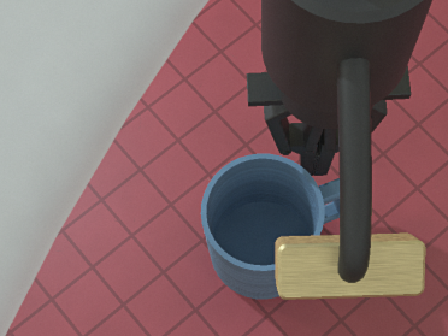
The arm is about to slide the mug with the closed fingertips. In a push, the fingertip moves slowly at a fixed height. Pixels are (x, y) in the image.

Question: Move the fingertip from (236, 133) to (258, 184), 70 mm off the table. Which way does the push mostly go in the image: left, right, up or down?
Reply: down

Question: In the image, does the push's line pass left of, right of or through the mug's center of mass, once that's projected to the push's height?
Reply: Through it

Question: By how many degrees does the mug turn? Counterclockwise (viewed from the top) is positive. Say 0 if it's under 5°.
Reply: 0
